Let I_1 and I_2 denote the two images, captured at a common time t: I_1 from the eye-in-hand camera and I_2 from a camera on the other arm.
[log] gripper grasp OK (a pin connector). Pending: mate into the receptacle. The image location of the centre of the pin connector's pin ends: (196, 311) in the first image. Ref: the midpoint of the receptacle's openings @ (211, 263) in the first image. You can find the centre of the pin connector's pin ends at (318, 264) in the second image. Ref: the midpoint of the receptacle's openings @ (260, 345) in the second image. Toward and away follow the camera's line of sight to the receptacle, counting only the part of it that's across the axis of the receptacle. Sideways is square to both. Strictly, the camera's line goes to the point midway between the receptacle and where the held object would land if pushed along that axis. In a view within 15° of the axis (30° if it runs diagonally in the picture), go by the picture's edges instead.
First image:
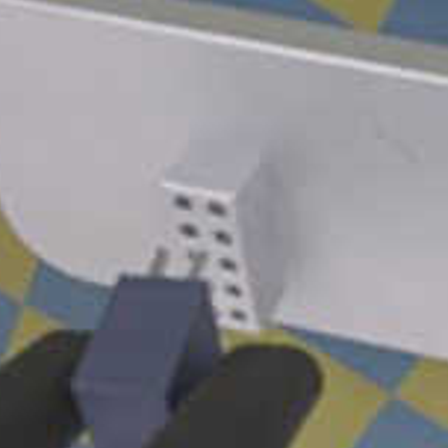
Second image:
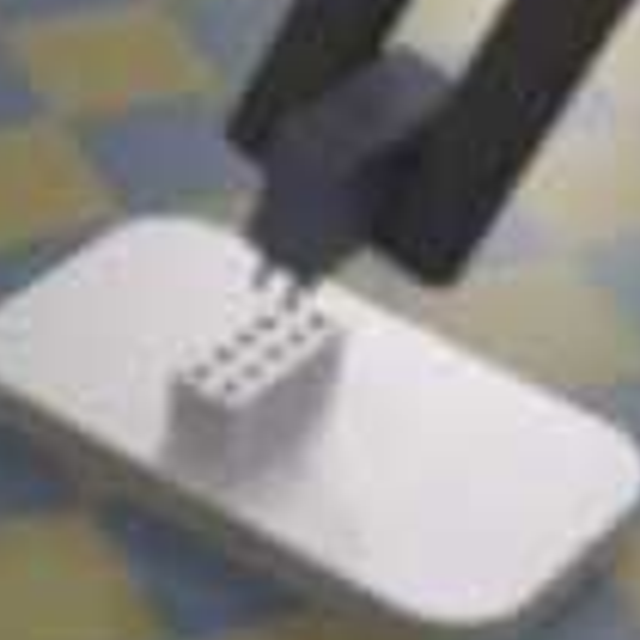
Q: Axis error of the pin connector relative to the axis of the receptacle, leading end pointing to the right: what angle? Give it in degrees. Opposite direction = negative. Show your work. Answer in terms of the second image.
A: Leading end at (318, 264)
20 mm back along its center line: (360, 148)
If it were straight, that would be at (336, 134)
The difference has a component of 26.0 px to the right
At about 7.73 px/mm, that's 26.0 / 7.73 = 3.4 mm
Its back end leans asin(3.4 / 20) = 10° that way, so its leading end points to the left
=> -10
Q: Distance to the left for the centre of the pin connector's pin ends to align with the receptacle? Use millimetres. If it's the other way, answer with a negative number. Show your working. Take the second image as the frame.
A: Leading end at (318, 264), receptacle at (260, 345)
Gap along the axis ≈ 13.8 mm
Pushed straight in, it lands at (307, 347)
Its miss has a component of 47.2 px to the right
Scale that way ≈ 7.07 px/mm
Offset = 47.2 / 7.07 = 6.7 mm
=> 6.7
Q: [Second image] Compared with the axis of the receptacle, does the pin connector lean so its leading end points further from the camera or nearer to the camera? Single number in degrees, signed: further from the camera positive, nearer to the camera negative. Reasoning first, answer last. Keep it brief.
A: If it were straight, the pin connector would be seen about 56° from end-on
It's seen about 50° from end-on
Its back end leans 56 - 50 = 6° nearer to the camera, so its leading end points further from the camera
=> 6
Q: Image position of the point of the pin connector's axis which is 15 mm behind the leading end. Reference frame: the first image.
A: (167, 391)
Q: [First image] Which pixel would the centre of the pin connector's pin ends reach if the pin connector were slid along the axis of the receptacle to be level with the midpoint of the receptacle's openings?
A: (239, 247)
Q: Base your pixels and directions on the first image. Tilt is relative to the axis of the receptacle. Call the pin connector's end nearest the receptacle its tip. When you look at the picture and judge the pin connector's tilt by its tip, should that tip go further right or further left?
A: The tip should go further right.
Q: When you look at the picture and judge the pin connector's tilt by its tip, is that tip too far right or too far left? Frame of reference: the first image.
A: The tip is too far left.
